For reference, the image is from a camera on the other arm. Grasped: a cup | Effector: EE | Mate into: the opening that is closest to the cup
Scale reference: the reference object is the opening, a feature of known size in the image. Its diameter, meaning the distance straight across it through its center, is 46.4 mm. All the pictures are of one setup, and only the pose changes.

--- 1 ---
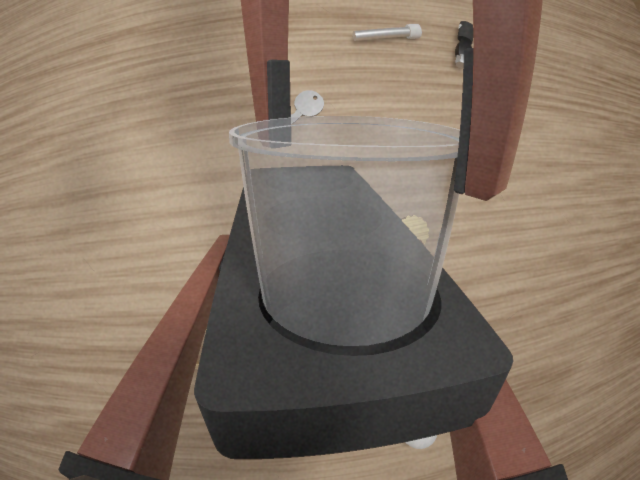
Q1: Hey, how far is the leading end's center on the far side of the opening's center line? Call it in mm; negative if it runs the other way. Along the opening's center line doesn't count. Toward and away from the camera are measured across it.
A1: -0.8
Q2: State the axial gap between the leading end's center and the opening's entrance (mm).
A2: 1.5 mm

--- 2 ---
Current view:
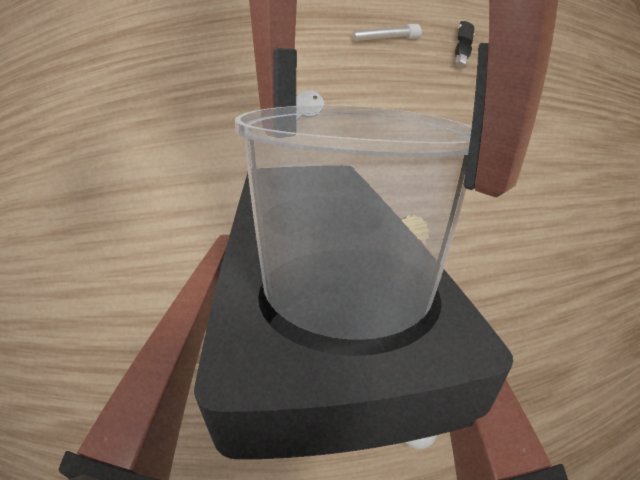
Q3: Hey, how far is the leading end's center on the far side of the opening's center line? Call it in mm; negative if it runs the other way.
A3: -0.2
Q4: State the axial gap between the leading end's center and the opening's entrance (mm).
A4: 3.5 mm

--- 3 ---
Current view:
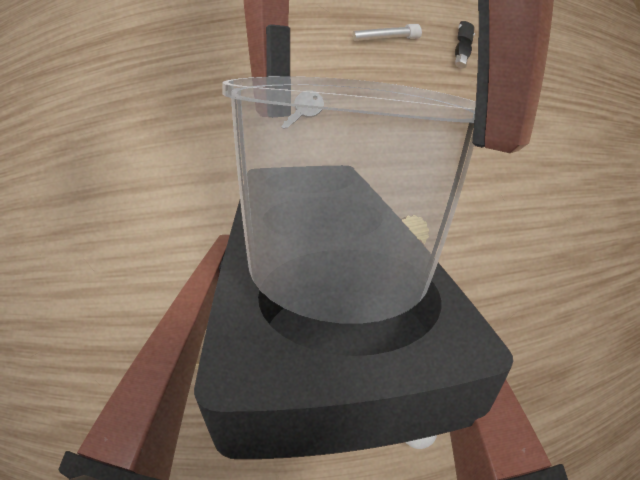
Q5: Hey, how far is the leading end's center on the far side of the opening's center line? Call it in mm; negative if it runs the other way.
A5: -2.7
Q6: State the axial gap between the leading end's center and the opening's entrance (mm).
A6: 10.2 mm

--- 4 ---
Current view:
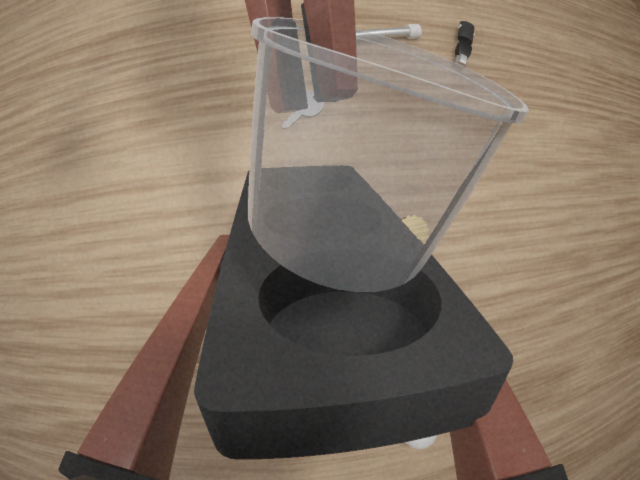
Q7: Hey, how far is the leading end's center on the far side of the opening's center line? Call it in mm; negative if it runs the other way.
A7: 0.1
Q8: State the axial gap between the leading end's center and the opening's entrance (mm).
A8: 19.2 mm

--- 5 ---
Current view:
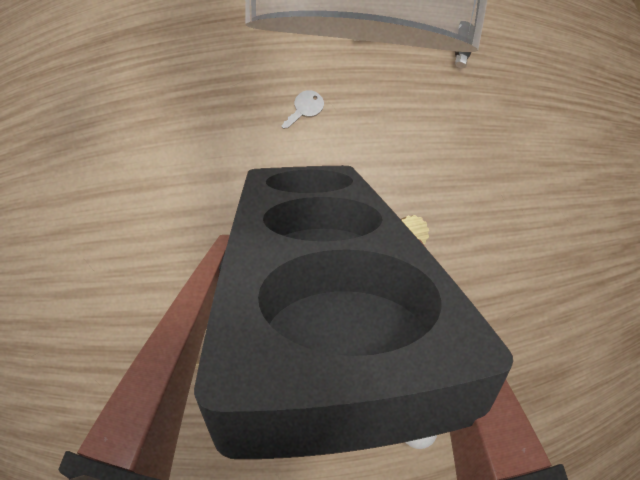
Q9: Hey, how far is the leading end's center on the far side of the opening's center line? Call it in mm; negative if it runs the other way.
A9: -6.5
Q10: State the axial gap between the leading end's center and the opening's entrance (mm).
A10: 59.3 mm

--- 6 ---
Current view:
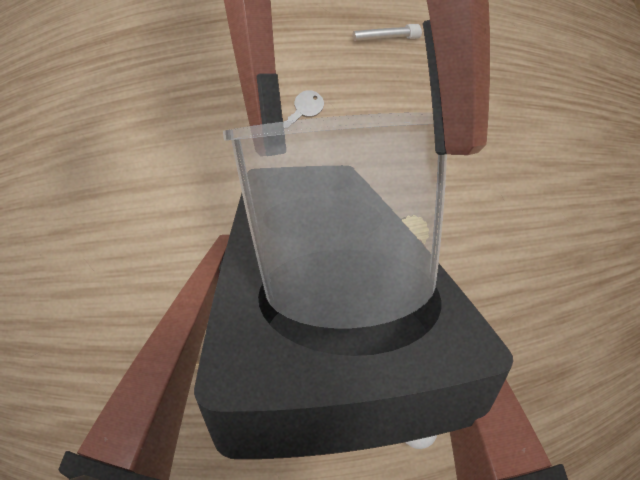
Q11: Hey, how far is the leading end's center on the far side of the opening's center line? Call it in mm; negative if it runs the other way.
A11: 0.4
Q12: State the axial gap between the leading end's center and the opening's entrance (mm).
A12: 3.0 mm

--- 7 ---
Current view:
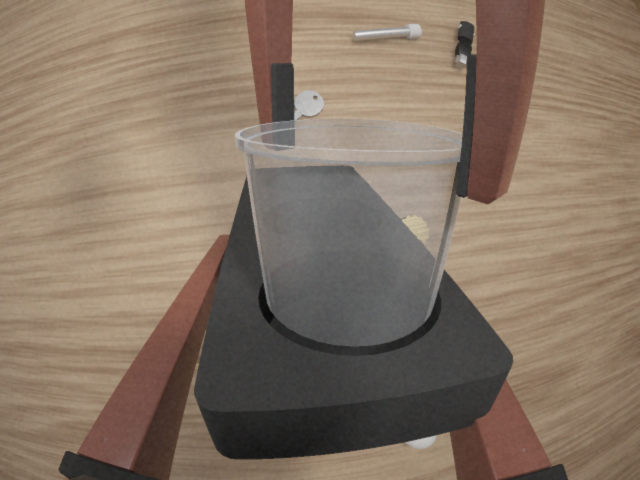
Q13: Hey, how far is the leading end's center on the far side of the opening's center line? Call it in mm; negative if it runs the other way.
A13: 0.0
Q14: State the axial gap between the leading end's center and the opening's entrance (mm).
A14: 0.7 mm

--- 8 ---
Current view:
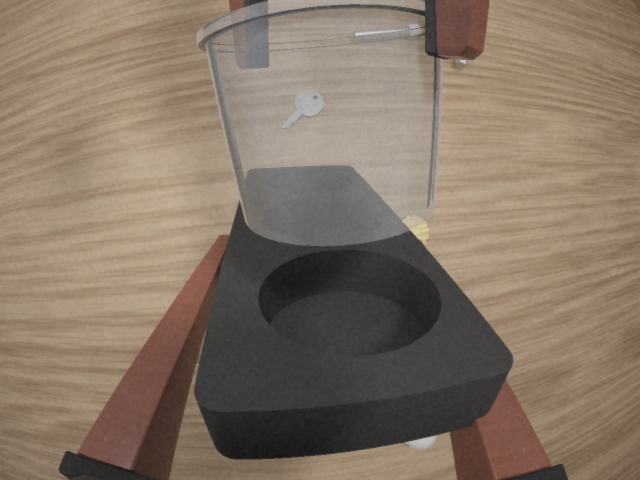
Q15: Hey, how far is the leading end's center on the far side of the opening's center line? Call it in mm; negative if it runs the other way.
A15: 0.2
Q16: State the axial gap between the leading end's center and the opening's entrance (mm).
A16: 23.2 mm
